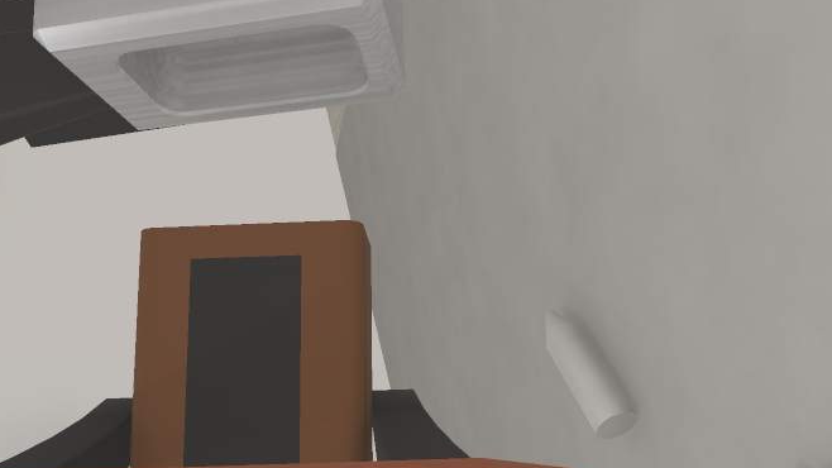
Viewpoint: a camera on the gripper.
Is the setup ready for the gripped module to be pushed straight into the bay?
No. Turn the gripped module 5° counterclockwise, as seen from its tail end. Move the gripped module 2.2 mm left. Then guide it straight in.

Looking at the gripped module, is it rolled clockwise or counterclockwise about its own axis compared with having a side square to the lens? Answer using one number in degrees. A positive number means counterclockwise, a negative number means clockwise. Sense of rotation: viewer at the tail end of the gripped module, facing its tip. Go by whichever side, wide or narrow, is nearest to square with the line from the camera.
14

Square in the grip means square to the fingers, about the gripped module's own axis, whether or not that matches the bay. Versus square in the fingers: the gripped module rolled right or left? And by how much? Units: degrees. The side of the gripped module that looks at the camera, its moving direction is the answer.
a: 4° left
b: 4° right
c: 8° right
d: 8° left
d
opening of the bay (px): [246, 75]
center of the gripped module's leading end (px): [260, 240]
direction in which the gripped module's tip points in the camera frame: [0.00, -0.98, 0.18]
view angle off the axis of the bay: 62°
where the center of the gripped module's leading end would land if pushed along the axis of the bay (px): [259, 75]
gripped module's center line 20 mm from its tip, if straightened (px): [260, 366]
